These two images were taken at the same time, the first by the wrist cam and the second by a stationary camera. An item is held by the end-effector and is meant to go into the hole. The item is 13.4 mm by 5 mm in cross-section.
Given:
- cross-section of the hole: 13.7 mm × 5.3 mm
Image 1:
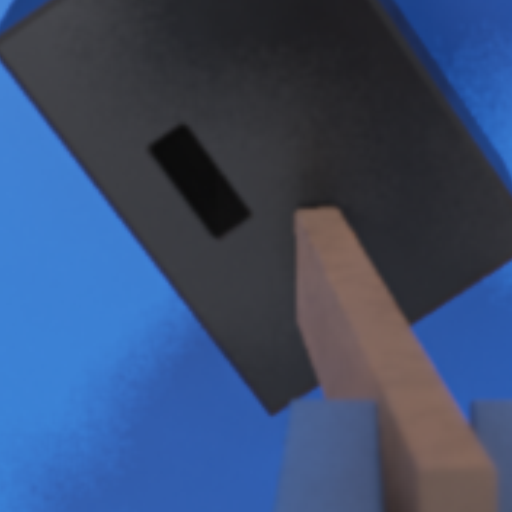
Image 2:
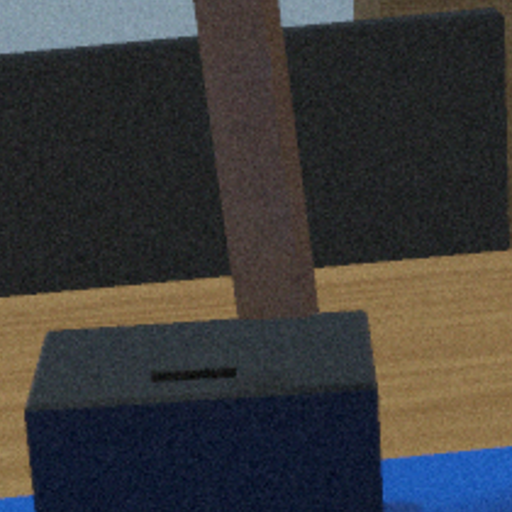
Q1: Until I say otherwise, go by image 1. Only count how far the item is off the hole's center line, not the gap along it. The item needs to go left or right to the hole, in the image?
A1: Left
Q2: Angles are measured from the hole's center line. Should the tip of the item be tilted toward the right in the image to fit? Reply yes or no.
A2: yes
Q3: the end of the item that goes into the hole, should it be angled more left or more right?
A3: right
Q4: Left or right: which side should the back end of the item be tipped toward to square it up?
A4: Left
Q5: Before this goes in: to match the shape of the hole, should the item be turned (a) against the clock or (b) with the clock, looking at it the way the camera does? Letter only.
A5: a
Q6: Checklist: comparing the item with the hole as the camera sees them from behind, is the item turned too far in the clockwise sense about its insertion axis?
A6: Yes
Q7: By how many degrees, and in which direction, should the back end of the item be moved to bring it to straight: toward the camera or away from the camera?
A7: 7.2°, away from the camera
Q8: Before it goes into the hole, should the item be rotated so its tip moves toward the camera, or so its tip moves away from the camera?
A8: It should be rotated so its tip moves toward the camera.
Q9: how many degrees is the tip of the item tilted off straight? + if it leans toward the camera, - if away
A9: -7.2°
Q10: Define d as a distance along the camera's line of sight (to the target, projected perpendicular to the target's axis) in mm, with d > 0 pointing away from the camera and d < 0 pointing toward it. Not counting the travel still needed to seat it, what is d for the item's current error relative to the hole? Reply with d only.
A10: 8.3
